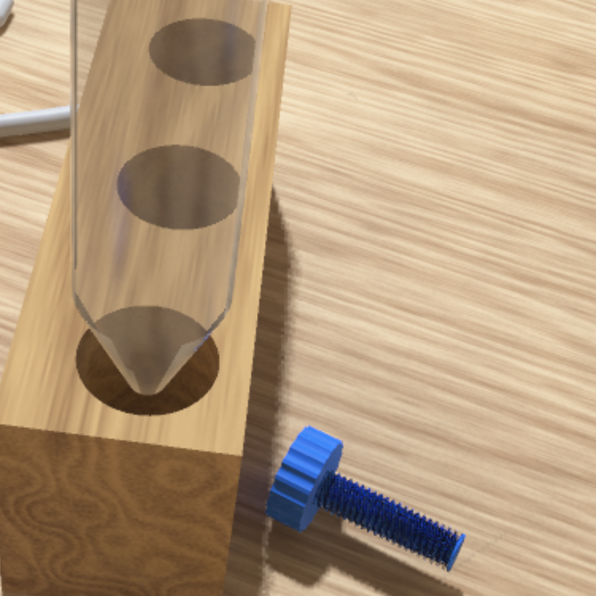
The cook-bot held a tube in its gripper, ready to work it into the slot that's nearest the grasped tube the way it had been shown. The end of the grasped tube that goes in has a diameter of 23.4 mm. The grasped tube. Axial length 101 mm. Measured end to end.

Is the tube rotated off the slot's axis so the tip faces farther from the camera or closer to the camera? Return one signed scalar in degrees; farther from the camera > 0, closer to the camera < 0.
0.0
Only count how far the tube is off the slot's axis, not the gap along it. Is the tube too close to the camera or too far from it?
Too close
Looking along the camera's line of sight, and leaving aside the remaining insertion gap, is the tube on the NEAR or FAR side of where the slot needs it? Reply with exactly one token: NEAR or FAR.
NEAR
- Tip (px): [147, 380]
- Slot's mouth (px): [147, 358]
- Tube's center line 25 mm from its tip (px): [153, 267]
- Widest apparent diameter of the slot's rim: 144 px
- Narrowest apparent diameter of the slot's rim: 109 px
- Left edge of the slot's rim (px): [75, 354]
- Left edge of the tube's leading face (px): [128, 379]
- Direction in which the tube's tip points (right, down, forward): [-0.05, 0.72, 0.69]
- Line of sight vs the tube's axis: 39.6 deg
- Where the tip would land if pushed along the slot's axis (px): [145, 423]
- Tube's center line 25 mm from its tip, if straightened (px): [153, 267]
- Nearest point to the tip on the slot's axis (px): [150, 315]
